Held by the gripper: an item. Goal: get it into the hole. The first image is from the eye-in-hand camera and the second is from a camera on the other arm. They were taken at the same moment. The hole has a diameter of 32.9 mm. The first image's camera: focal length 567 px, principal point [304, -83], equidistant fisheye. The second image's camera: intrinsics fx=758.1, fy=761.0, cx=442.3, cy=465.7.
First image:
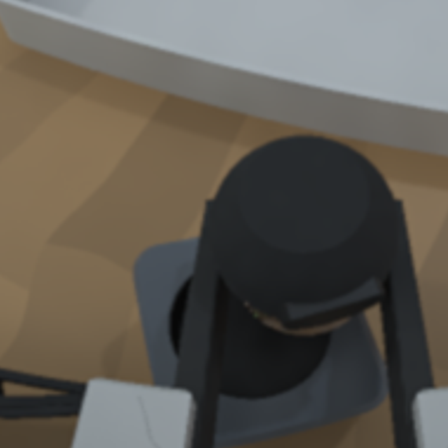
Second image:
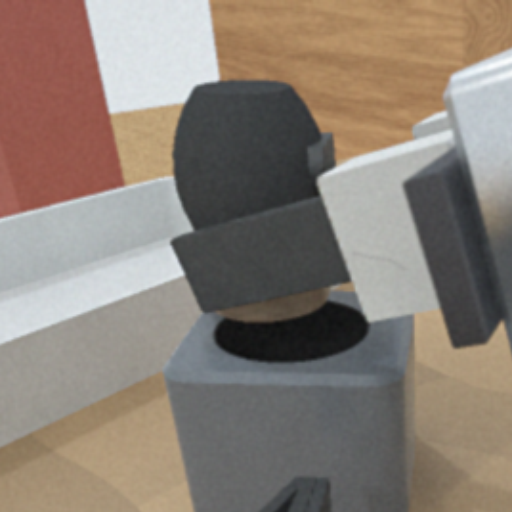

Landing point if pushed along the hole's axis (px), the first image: [304, 274]
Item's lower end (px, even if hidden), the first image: [304, 272]
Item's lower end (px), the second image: [268, 297]
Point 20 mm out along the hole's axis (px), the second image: [282, 236]
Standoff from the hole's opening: 1.2 mm
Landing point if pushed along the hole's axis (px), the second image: [269, 302]
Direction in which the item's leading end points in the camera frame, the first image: [0.00, 0.79, 0.62]
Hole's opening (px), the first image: [249, 324]
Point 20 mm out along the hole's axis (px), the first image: [239, 304]
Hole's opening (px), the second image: [292, 328]
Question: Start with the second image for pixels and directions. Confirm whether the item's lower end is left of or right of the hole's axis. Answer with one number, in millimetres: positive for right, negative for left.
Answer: -4.4
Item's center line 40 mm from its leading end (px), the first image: [304, 204]
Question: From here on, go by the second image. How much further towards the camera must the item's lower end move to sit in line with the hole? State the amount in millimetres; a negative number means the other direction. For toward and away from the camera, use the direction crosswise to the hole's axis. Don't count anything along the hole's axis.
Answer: +15.7
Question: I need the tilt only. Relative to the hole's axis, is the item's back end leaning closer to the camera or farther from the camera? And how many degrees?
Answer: 0°
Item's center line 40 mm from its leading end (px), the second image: [245, 110]
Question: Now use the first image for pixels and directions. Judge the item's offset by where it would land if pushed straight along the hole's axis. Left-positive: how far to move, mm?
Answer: 11.2 mm
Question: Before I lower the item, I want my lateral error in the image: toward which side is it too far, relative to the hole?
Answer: The right.
